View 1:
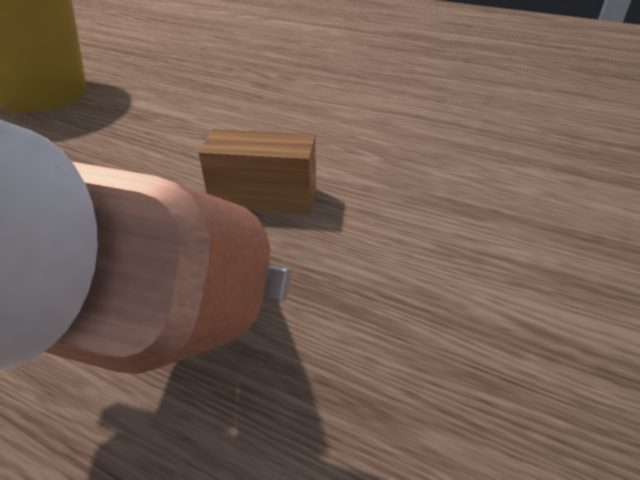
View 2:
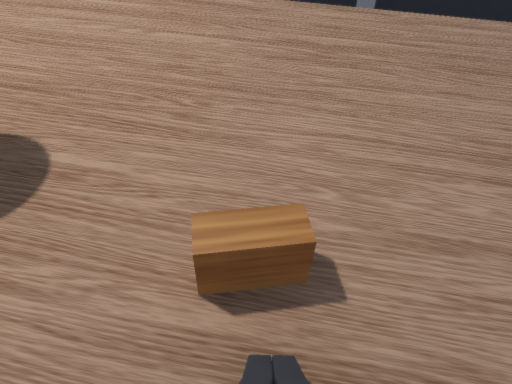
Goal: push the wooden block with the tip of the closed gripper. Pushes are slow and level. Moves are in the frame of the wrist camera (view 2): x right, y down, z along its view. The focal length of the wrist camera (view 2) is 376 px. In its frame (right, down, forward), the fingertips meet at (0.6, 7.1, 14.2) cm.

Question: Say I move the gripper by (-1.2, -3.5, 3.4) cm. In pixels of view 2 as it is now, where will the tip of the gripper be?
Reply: (242, 268)

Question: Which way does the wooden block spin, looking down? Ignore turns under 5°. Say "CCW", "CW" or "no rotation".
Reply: CW

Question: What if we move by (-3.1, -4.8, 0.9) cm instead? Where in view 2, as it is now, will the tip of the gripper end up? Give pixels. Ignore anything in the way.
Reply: (193, 250)

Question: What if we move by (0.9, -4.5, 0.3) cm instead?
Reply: (294, 260)

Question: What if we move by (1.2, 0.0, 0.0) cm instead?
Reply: (302, 379)

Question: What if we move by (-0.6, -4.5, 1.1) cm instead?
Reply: (253, 256)
